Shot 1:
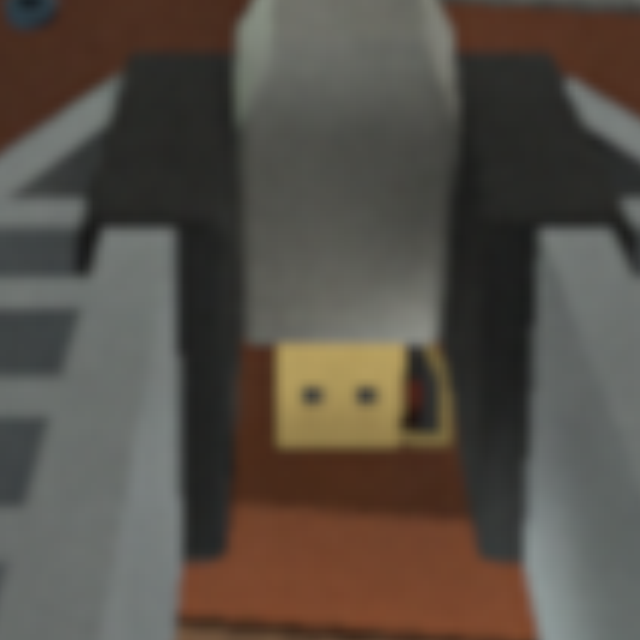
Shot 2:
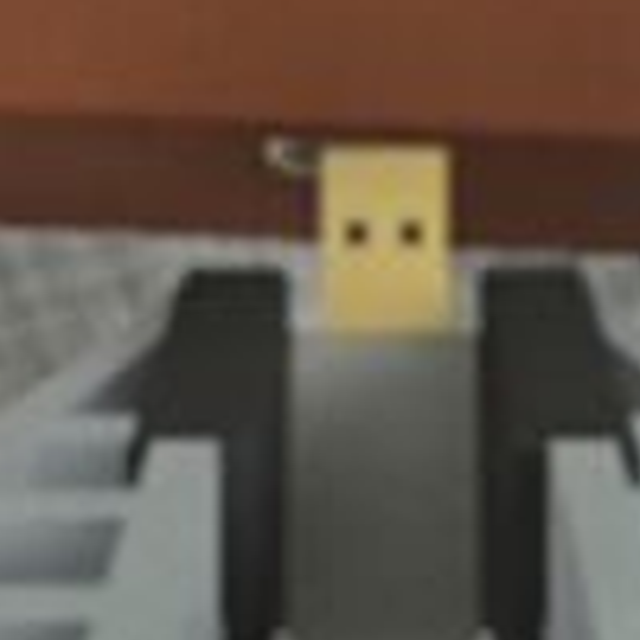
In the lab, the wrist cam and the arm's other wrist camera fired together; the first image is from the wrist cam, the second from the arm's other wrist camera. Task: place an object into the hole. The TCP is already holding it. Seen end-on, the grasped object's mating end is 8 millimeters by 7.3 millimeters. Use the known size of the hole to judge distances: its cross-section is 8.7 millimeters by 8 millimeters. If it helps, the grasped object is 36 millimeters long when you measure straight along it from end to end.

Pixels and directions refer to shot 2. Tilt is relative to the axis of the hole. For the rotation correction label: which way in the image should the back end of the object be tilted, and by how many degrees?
Left, 2°

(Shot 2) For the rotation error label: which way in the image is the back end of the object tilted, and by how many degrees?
Right, 2°

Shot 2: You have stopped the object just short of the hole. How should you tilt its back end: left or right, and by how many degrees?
Left, 2°

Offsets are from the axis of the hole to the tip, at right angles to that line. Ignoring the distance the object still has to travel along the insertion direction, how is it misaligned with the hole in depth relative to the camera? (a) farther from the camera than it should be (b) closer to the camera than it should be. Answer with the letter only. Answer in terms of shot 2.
b

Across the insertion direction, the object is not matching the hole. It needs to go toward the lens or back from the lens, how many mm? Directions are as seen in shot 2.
Back from the lens, 2 mm.

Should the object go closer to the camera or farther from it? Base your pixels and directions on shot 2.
Farther

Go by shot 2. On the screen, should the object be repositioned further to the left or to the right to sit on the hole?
It should be repositioned further to the left.

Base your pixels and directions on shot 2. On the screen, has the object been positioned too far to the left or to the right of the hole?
It has been positioned too far to the right.
